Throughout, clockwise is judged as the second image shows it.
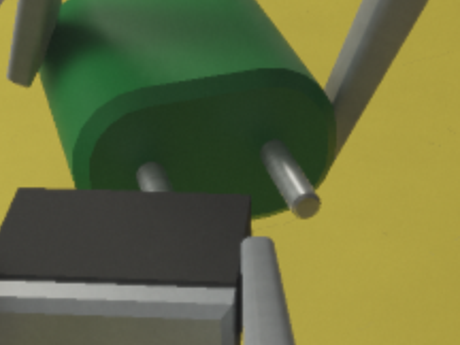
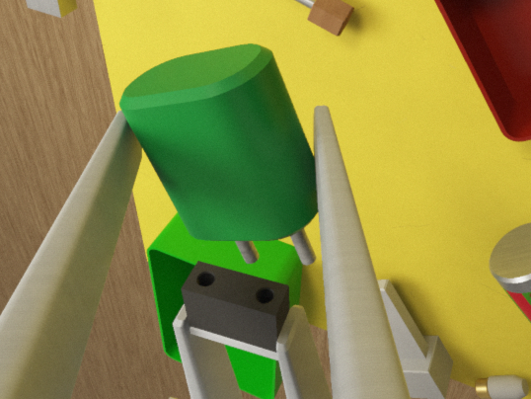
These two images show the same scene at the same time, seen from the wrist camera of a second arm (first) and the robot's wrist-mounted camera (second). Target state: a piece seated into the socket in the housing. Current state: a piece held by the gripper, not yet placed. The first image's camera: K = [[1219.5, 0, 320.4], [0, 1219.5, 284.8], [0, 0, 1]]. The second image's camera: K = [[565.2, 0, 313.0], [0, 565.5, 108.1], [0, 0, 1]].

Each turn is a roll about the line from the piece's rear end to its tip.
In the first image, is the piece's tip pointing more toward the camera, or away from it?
toward

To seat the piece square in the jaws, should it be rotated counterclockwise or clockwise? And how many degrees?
24 deg counterclockwise

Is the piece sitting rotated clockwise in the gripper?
yes
